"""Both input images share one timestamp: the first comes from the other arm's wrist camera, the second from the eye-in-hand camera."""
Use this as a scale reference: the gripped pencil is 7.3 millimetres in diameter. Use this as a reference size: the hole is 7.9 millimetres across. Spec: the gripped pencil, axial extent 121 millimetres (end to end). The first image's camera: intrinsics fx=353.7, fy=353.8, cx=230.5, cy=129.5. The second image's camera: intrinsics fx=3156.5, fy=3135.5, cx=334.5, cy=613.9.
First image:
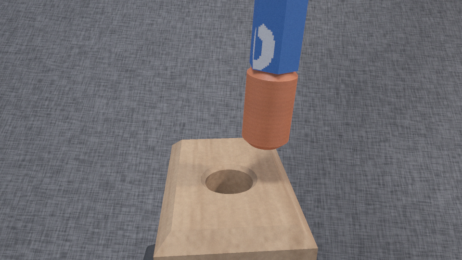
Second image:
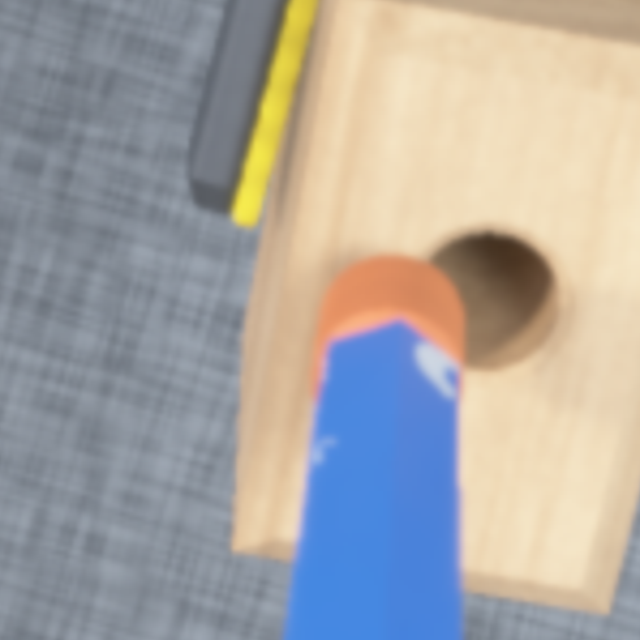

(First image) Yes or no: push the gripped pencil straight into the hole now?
No. Tilt the gripped pencil's tail end 3 degrees left and 2 degrees away from the camera, pivoting on its leading end. Shift the gripped pencil 5.5 mm left. Then guide it straight in.
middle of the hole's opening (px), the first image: x=229, y=177
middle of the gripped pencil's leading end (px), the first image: x=264, y=141
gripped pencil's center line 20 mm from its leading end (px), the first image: x=279, y=7
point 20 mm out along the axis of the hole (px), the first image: x=229, y=57
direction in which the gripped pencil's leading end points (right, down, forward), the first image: [-0.06, 0.90, 0.44]
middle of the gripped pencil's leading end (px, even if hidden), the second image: x=391, y=317
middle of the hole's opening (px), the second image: x=487, y=306
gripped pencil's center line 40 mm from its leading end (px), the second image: x=372, y=607
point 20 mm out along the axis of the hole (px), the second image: x=509, y=446
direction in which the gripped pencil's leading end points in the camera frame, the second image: [0.04, -0.37, 0.93]
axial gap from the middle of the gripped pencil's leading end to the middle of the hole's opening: 6.9 mm
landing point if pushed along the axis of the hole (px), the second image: x=388, y=273
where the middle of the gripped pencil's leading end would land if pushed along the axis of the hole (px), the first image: x=262, y=179
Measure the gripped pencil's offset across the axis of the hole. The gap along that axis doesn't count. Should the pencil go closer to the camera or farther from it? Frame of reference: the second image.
Farther
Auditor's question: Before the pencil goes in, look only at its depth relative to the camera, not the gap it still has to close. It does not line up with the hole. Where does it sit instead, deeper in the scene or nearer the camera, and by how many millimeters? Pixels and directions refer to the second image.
Nearer the camera, 2.5 mm
